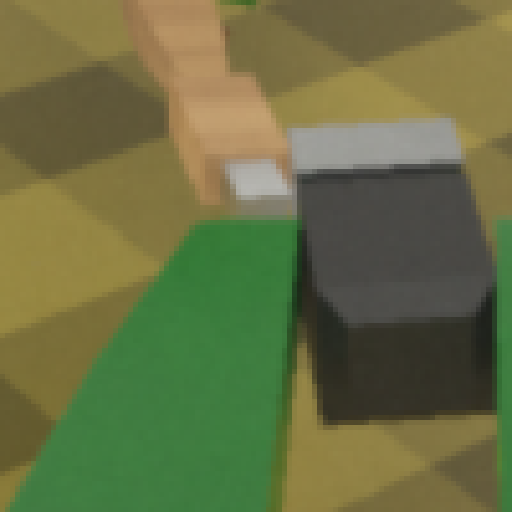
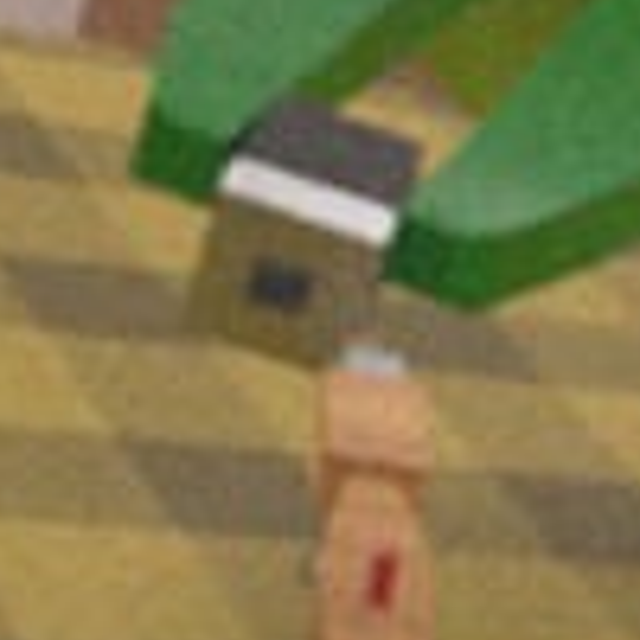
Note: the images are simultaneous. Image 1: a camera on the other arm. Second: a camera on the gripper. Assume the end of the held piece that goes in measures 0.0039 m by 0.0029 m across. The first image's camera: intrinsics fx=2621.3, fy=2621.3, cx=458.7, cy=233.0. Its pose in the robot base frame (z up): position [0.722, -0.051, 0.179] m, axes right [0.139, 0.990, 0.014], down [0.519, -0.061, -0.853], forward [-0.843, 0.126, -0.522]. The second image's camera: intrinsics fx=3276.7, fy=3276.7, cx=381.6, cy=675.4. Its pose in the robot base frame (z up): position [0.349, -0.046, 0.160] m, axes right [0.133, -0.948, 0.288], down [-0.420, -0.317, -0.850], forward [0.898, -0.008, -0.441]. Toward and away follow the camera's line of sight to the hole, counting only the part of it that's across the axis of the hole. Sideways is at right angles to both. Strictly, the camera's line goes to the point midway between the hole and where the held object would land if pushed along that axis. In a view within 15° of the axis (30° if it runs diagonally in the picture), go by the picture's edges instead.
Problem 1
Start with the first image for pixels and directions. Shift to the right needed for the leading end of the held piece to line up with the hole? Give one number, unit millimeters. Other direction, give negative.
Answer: 8.0
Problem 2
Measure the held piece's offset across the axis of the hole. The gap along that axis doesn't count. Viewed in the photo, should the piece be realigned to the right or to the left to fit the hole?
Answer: Right
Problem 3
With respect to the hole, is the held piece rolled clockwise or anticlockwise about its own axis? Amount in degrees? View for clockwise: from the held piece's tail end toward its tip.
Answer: 5.7° anticlockwise
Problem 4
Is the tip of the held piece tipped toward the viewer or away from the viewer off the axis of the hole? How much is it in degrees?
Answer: 1.3° away
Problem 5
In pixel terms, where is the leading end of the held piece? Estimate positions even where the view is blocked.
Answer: (262, 212)
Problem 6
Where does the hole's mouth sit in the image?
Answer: (370, 189)
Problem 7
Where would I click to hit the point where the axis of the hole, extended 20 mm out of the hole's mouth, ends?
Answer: (342, 68)
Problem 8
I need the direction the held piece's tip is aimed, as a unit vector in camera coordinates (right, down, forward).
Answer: [0.29, 0.48, -0.83]
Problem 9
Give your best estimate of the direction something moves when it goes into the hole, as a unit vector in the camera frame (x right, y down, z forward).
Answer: [0.14, 0.49, -0.86]
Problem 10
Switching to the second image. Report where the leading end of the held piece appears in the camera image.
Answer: (370, 370)
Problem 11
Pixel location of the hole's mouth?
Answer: (279, 286)
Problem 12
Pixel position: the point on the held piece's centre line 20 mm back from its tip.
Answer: (370, 500)
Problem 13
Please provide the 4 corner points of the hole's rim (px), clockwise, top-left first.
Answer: (256, 254), (316, 274), (302, 318), (243, 297)
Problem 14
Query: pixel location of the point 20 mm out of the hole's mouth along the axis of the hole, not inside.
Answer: (225, 395)
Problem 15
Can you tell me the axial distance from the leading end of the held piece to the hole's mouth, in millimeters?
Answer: 2.5
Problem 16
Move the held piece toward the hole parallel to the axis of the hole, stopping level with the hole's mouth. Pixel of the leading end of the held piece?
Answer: (376, 357)
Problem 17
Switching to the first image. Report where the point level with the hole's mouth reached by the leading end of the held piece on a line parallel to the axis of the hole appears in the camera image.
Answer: (265, 228)
